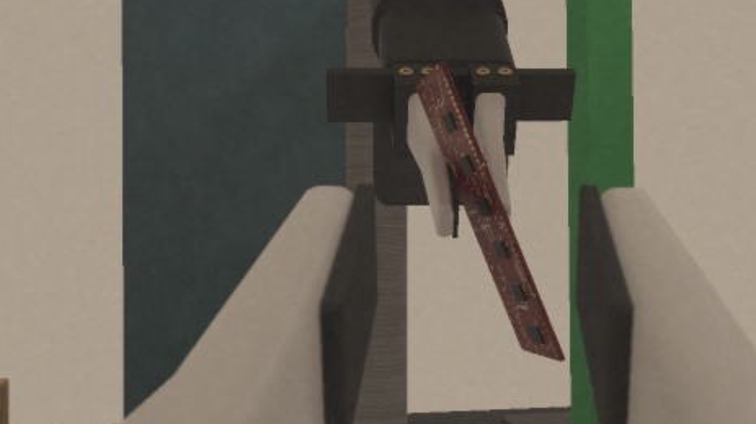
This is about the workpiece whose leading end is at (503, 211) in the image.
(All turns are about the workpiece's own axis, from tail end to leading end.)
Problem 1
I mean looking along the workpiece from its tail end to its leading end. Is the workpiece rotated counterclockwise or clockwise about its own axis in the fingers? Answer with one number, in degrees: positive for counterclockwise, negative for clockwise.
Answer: -21.5
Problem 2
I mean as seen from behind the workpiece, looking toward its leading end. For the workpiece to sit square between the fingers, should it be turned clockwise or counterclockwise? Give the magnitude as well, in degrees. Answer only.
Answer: 21.5° counterclockwise
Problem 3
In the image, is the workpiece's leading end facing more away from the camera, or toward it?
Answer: Toward
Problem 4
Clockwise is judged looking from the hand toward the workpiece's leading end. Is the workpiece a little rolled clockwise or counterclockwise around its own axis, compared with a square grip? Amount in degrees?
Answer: 21.5° clockwise
